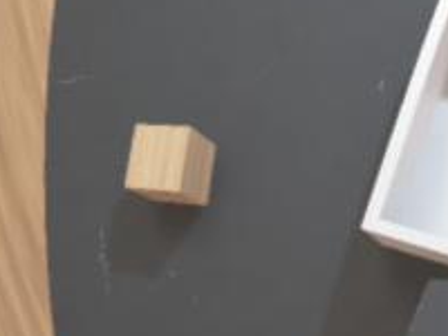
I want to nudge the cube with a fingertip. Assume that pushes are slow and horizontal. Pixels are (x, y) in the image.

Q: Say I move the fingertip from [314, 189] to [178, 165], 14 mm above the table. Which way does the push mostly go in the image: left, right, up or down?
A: left

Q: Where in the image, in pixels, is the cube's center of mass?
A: [171, 165]

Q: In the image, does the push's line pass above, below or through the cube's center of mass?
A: Through it

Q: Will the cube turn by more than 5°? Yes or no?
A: No
